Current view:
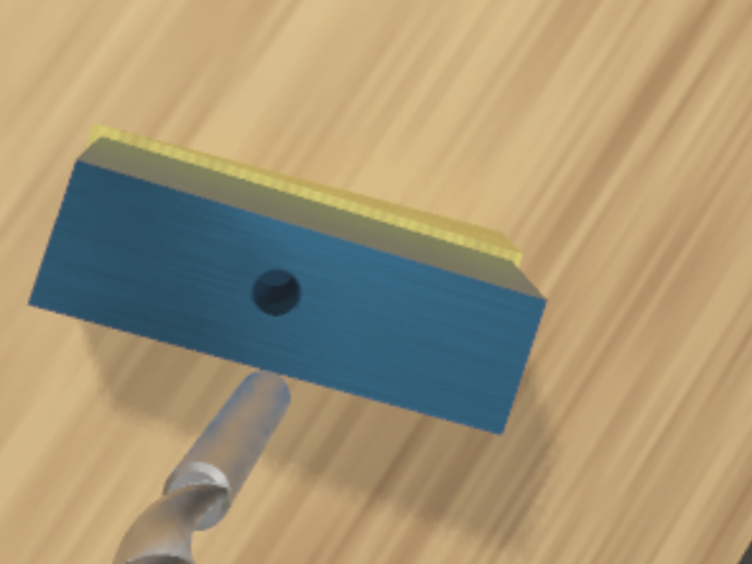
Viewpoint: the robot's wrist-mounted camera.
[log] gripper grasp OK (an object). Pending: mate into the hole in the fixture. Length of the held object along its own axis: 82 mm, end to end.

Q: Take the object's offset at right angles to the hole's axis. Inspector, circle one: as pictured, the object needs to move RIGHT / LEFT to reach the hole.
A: Right

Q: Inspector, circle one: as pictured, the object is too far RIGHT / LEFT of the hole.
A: Left

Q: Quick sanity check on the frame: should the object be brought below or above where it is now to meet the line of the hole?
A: Above

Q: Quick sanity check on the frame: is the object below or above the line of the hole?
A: Below

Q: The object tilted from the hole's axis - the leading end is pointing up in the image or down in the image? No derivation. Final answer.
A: down

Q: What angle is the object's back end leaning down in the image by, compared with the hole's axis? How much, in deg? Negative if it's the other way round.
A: -3

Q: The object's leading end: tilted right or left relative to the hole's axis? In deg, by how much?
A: right, 11 deg

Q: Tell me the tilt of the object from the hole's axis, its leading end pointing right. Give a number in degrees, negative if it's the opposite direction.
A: 11

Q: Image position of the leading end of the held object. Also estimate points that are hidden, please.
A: (264, 396)

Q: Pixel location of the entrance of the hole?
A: (276, 294)

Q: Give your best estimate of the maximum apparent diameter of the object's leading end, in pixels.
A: 43 px

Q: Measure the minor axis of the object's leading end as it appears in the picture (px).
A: 43 px

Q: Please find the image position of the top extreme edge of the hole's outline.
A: (276, 271)

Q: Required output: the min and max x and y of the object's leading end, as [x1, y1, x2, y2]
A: [242, 374, 285, 417]

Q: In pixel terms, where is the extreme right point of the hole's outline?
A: (299, 293)

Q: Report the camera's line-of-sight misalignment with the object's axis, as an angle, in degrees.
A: 18 deg

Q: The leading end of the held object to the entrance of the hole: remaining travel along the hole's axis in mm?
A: Unclear from nearly end-on: probably 21 to 43 mm. A side view would settle it.

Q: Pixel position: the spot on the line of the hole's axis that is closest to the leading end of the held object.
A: (280, 367)

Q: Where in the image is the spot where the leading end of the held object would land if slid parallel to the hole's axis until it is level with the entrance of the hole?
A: (263, 317)

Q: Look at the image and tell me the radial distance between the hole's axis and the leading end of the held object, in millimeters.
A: 4.1 mm
